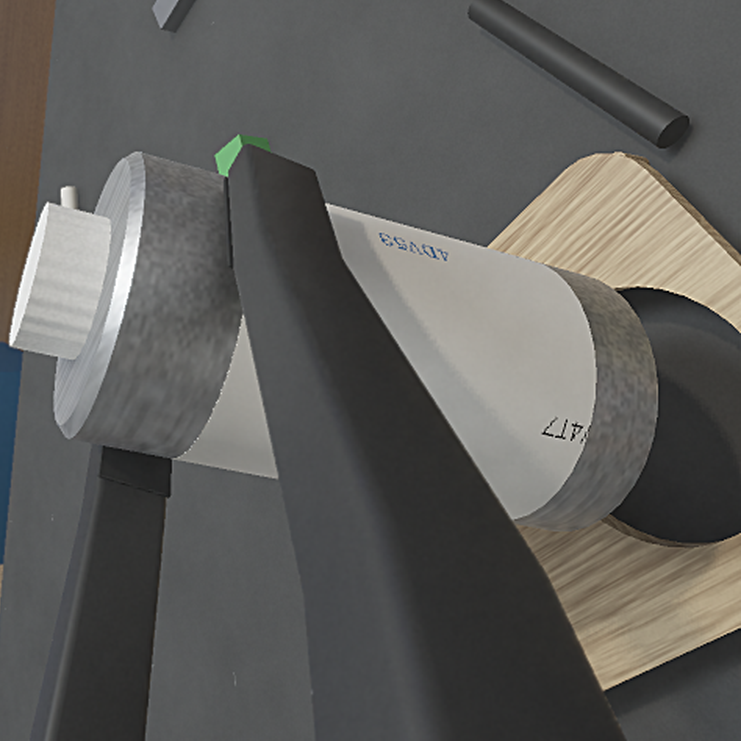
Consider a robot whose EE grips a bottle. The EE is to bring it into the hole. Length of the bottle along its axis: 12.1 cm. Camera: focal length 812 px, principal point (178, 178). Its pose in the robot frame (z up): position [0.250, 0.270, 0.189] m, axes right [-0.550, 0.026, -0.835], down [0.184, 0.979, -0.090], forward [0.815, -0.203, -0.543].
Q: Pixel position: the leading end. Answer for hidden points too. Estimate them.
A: (561, 398)

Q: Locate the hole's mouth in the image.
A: (642, 412)

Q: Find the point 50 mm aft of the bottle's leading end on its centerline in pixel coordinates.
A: (361, 351)

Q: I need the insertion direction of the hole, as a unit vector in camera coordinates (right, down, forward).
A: [0.84, 0.09, 0.54]

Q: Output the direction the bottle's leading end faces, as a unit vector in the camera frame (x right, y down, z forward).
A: [0.94, 0.26, 0.22]

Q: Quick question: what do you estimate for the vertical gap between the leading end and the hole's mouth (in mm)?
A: 29 mm

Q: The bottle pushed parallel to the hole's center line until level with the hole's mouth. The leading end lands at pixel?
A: (631, 391)

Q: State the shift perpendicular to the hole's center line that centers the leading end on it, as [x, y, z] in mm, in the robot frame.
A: [-2.1, 4.7, 0.0]

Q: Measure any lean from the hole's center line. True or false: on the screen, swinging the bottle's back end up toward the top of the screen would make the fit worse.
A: True

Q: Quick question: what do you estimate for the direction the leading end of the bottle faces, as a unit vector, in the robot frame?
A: [-0.29, 0.23, -0.93]

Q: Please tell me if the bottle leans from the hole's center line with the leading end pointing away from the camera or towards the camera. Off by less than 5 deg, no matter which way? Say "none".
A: towards

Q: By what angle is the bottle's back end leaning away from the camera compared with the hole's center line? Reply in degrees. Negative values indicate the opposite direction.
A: 15

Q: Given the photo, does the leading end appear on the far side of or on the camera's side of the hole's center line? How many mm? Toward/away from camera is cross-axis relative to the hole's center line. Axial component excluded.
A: far side, 1 mm

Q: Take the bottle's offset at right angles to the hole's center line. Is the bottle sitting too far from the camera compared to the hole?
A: Yes

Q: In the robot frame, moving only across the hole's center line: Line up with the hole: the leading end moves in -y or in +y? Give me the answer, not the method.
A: +y
